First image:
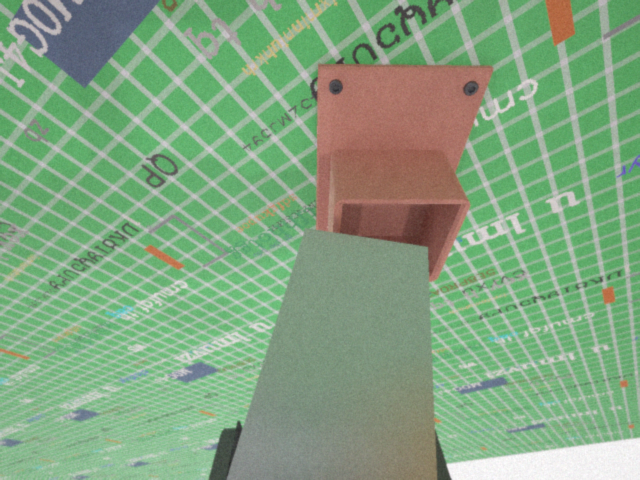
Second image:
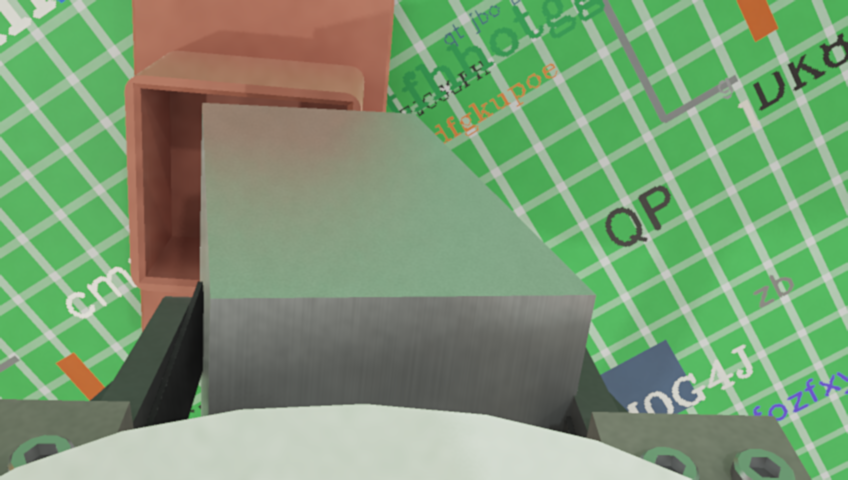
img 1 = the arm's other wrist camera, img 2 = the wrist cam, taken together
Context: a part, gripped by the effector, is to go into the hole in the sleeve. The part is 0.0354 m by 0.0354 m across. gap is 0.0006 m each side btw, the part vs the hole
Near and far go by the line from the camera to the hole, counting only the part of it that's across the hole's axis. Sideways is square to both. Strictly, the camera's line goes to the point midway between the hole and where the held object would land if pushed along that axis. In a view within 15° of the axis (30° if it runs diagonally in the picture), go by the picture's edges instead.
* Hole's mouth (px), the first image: (392, 246)
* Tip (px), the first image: (358, 274)
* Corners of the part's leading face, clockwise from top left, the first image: (305, 228), (427, 247), (401, 312), (305, 295)
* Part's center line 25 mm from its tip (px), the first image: (348, 345)
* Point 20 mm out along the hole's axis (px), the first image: (403, 295)
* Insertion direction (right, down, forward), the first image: [-0.02, -0.73, 0.69]
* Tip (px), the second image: (305, 208)
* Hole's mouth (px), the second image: (242, 195)
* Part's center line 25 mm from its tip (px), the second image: (326, 265)
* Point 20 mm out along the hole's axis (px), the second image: (223, 234)
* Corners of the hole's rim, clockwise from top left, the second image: (139, 89), (347, 106), (335, 291), (144, 278)
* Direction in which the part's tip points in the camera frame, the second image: [-0.25, -0.37, 0.90]
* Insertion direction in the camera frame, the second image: [-0.05, -0.37, 0.93]
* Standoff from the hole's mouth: 10 mm
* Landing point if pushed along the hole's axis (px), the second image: (310, 189)
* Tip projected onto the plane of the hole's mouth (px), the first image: (355, 250)
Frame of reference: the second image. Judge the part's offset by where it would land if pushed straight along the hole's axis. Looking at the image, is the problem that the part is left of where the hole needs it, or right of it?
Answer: It's right of it.
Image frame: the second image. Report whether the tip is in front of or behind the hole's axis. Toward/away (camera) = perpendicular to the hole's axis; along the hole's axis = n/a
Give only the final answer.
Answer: In front
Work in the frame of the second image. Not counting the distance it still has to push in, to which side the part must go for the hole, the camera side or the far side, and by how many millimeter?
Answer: To the far side, 6 mm.
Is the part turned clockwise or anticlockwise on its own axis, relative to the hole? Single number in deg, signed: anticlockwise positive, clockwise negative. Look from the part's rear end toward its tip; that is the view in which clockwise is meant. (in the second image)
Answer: -0.8
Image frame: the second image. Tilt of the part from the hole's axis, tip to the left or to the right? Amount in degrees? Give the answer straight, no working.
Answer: 11.0° left
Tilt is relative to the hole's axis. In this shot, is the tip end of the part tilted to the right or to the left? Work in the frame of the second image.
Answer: It's tilted to the left.
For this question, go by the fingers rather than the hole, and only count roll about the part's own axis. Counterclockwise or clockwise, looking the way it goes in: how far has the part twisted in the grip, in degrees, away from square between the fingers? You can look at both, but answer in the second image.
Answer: clockwise, 3.1 degrees
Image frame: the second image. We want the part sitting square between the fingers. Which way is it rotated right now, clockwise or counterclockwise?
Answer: Right now it's rotated clockwise, by 3.1°.
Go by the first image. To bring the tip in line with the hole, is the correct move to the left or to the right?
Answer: Right
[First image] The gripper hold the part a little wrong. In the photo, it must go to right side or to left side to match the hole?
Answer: Right side
